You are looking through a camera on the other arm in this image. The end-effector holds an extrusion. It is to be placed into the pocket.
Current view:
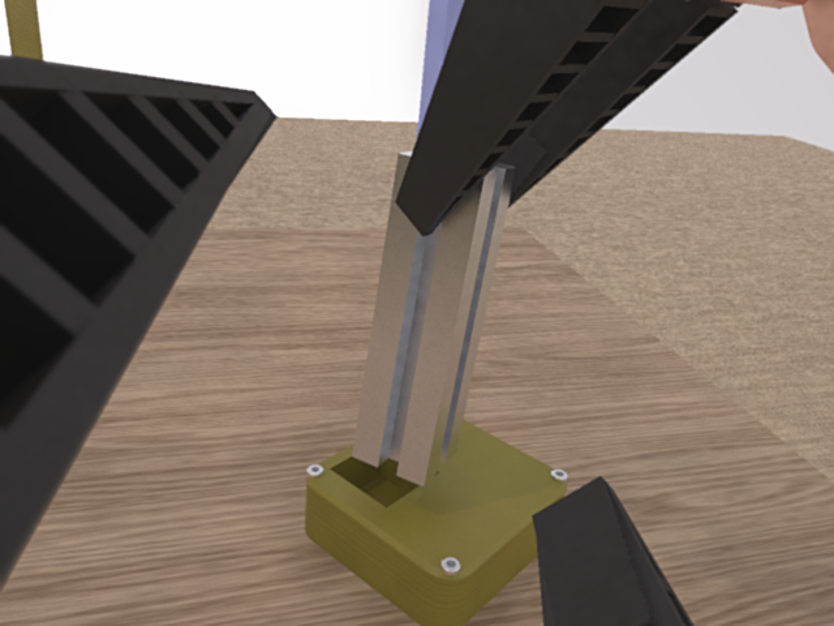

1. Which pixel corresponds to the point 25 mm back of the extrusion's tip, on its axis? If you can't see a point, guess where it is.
[416, 396]

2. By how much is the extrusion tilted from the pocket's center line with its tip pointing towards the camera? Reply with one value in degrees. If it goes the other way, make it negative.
5

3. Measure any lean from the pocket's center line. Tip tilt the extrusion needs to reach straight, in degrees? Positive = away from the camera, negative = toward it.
+5°

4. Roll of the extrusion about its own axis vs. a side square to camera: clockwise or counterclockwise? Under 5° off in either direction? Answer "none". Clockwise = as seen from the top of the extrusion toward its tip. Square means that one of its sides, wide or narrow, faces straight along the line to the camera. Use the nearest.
clockwise

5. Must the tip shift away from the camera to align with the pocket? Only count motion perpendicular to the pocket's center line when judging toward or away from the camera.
yes

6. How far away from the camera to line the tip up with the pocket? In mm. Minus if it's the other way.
7

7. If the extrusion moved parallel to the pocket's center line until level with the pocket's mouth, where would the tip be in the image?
[402, 483]

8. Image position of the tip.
[405, 454]

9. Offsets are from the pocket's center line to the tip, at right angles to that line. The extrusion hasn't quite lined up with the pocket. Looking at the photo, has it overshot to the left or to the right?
It has overshot to the right.

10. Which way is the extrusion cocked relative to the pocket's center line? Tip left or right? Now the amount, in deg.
4° left

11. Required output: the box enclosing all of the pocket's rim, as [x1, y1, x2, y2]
[329, 438, 439, 508]

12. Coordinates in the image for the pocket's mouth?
[384, 470]

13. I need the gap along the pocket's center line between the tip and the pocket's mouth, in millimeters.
14

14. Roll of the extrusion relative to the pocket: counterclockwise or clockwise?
counterclockwise

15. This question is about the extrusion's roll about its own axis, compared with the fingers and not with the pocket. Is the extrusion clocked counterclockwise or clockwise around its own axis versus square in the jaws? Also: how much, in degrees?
14° counterclockwise

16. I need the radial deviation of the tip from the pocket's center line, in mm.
10
